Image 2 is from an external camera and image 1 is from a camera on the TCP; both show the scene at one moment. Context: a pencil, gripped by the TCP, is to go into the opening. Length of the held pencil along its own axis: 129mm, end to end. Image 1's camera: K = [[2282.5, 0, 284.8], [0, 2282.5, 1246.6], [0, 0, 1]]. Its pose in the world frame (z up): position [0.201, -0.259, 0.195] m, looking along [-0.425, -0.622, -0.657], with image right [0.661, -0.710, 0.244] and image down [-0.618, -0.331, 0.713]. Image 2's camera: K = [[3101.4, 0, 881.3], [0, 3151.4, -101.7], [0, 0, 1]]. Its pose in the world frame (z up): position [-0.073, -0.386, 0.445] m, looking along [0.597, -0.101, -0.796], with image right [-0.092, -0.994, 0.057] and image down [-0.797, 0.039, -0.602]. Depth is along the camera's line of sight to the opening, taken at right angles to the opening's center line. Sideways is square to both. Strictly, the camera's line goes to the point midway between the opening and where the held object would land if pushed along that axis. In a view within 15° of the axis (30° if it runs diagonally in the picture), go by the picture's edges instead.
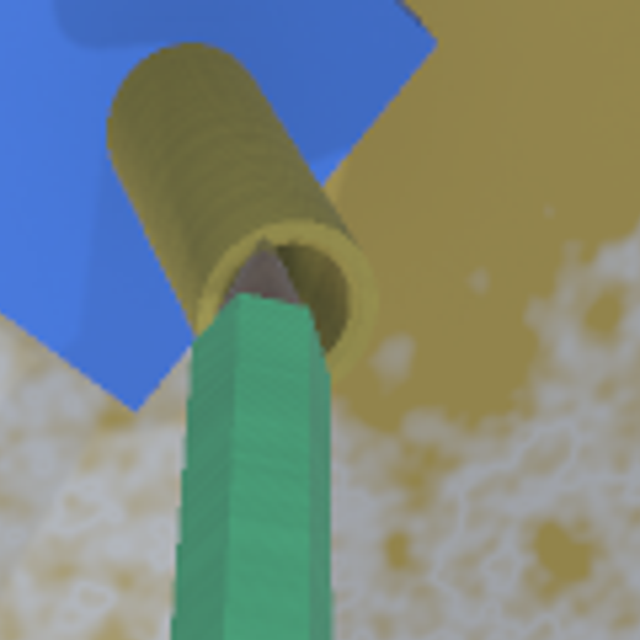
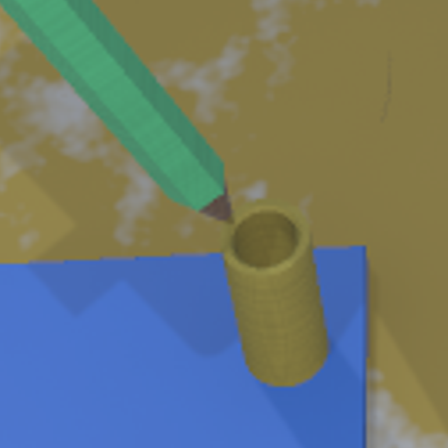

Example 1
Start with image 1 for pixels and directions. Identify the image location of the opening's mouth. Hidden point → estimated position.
[288, 314]
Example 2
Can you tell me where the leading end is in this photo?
[264, 244]
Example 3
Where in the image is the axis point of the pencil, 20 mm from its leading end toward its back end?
[260, 382]
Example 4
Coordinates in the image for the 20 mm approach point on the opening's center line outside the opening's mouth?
[362, 449]
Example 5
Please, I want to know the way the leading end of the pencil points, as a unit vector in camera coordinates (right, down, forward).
[0.01, -0.74, 0.67]
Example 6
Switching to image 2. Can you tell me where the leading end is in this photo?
[231, 221]
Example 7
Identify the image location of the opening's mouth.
[264, 236]
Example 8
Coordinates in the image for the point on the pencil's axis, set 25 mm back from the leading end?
[179, 160]
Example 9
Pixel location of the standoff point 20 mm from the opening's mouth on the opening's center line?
[250, 164]
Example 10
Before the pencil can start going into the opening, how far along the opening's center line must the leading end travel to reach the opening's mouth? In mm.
0.3 mm
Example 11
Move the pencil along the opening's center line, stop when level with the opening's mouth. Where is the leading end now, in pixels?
[231, 222]
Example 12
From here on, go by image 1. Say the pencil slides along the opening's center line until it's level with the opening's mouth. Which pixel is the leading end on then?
[263, 243]
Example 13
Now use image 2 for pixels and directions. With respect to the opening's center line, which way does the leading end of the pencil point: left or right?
right
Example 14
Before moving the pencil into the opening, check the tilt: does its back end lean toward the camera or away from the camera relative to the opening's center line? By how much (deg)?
toward, 8°
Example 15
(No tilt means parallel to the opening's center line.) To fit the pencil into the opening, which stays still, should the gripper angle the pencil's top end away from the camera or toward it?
Angle the top end 8 degrees away from the camera.
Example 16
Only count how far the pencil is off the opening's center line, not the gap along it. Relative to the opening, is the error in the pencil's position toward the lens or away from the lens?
Away from the lens
